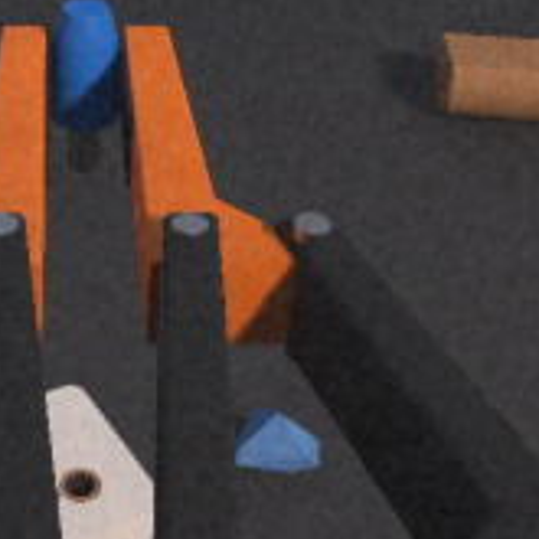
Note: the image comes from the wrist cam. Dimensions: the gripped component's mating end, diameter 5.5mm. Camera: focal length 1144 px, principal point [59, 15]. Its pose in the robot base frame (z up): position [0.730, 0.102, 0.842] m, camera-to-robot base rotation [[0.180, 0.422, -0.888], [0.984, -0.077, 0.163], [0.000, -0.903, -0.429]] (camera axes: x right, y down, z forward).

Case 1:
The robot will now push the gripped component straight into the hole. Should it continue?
Yes. It's lined up and straight, so slide it straight in.

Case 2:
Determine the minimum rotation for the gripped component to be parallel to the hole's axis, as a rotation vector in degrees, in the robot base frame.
[0, 0, 0]

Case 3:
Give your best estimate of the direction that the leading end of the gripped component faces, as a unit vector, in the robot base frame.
[0.00, 0.00, -1.00]
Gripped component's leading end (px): [83, 167]
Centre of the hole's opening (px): [80, 485]
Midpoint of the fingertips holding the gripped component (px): [84, 59]
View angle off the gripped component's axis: 57.0°
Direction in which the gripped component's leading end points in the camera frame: [0.00, 0.90, 0.43]
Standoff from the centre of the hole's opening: 78 mm
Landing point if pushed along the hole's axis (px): [80, 484]
